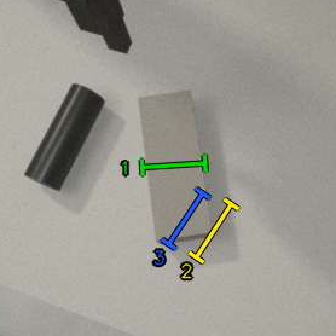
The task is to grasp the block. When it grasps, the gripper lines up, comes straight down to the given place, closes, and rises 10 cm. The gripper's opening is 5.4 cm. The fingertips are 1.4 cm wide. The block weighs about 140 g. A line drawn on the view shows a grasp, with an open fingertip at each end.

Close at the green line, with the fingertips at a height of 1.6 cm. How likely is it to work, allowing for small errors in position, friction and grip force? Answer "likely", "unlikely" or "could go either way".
likely
